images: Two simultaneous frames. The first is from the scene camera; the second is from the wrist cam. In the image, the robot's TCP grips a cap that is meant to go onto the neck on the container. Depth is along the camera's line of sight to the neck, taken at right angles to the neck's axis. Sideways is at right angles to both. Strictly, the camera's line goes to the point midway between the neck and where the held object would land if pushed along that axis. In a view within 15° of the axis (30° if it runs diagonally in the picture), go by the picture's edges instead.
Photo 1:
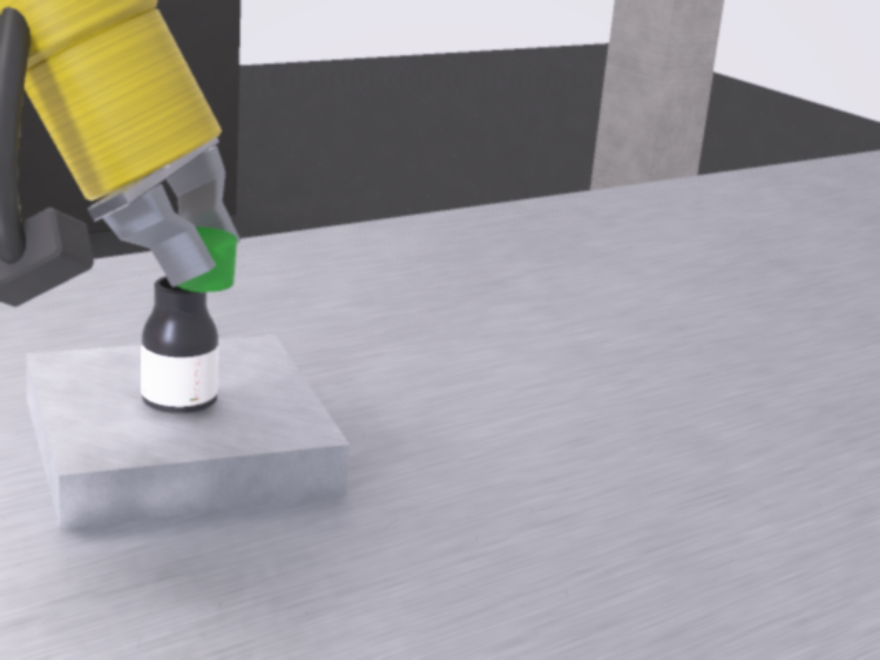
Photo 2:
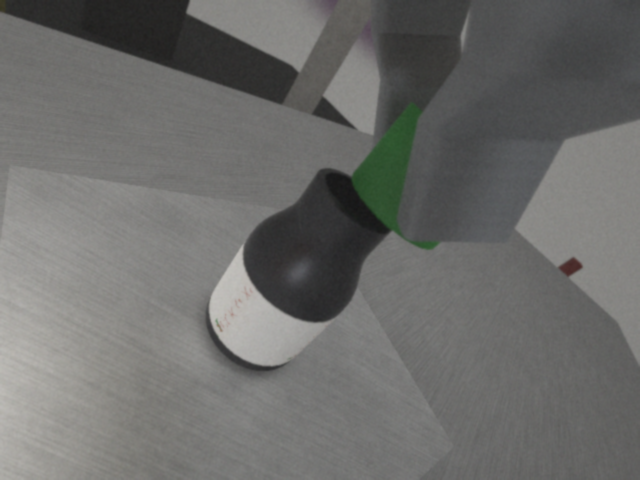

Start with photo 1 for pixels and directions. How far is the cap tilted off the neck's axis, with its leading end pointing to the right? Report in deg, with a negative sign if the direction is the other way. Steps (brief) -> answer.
Leading end at (202, 281)
20 mm back along its center line: (205, 241)
If it were straight, that would be at (203, 241)
The difference has a component of 2.1 px to the right
At about 2.17 px/mm, that's 2.1 / 2.17 = 1.0 mm
Its rear end leans asin(1.0 / 20) = 3° that way, so its leading end points to the left
Answer: -3
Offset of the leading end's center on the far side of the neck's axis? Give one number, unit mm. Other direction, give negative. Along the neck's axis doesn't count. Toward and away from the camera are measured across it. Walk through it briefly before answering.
Photo 1: leading end at (202, 281), neck at (180, 283)
Photo 2: leading end at (393, 209), neck at (357, 198)
Let g be the gap along the axis, d the offset away from photo 1's camera, and s the offset to the right in photo 1
s ≈ 10.3 mm
In photo 1 it looks 1.1 mm out along the axis: 0.93 g + 0.36 d = 1.1
In photo 2 it looks 9.5 mm across the axis (right is positive): -0.66 d + 0.75 s = 9.5
Solving: g = 2.2 mm, d = -2.7 mm
Answer: -2.7
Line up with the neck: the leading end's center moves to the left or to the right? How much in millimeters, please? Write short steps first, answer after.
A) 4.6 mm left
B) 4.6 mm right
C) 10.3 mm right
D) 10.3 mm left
Leading end at (202, 281), neck at (180, 283)
Gap along the axis ≈ 2.2 mm
Pushed straight on, it lands at (202, 285)
Its miss has a component of 22.1 px to the right
Scale that way ≈ 2.14 px/mm
Offset = 22.1 / 2.14 = 10.3 mm
Answer: D
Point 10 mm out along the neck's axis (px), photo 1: (180, 263)
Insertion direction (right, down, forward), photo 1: [-0.08, 0.92, 0.38]
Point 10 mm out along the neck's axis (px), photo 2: (382, 167)
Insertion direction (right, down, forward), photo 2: [-0.55, 0.66, 0.51]
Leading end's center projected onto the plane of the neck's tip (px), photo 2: (388, 215)
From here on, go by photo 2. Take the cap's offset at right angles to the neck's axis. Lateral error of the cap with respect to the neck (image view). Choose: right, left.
Right
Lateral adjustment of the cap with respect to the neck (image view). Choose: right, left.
Left
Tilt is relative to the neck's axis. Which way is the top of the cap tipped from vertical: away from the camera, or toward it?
away
